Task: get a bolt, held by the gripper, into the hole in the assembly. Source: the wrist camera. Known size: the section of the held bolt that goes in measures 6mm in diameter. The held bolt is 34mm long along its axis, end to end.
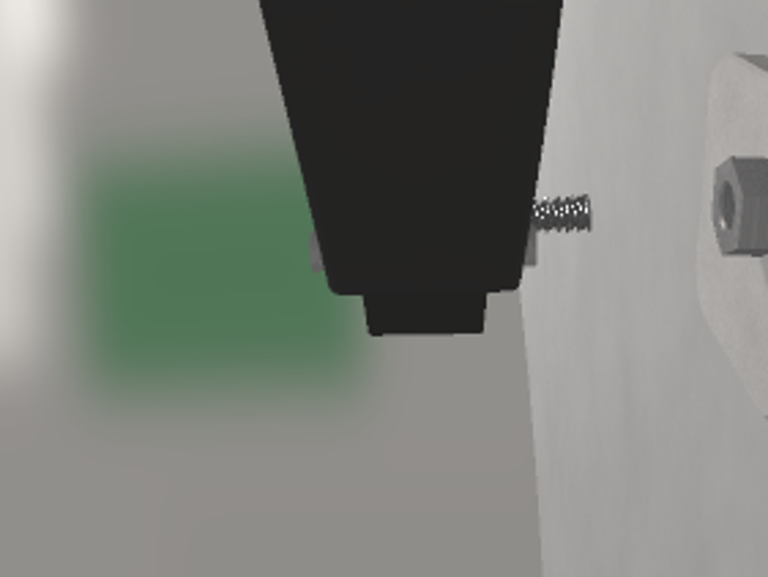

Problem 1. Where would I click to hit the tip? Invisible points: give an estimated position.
(589, 212)
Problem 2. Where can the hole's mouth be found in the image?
(726, 206)
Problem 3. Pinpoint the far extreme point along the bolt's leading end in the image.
(588, 212)
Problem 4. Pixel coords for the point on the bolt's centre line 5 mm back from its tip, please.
(557, 215)
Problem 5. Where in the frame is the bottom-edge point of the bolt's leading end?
(591, 231)
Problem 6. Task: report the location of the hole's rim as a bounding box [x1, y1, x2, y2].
[719, 184, 733, 229]
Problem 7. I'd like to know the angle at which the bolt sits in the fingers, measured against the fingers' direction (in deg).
97
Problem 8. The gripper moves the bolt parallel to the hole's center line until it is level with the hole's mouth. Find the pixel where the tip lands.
(722, 214)
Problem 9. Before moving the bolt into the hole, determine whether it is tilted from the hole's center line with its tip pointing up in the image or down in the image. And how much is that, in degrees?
4° up
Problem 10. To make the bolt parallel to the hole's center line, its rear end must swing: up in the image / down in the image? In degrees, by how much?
4° up
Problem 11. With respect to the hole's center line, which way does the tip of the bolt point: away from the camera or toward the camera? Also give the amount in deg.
6° toward
